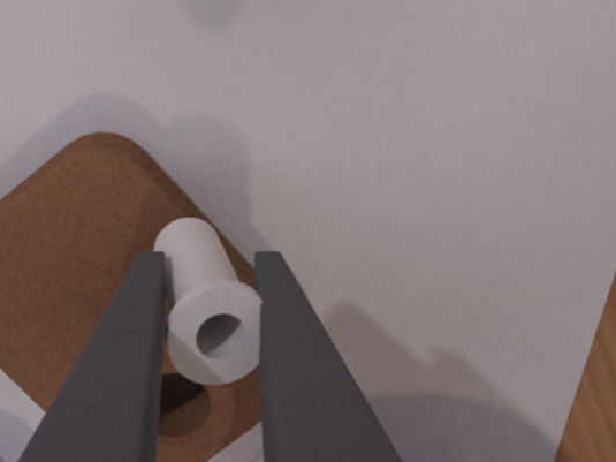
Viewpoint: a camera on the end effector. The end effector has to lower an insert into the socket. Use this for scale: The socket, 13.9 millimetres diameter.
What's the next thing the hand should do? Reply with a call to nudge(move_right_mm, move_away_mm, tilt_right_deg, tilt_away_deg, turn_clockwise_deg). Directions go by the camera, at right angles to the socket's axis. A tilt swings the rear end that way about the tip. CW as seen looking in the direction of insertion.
nudge(-1.1, 33.9, -11, 1, 0)
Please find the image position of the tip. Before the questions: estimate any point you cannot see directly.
x=186, y=248
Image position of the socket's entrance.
x=174, y=409
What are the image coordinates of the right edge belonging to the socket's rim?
x=211, y=410
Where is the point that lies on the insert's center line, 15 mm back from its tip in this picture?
x=203, y=292
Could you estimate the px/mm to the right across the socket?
5.3
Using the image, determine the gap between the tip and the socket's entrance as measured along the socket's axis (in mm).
1 mm
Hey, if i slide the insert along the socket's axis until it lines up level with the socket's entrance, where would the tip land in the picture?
x=186, y=244
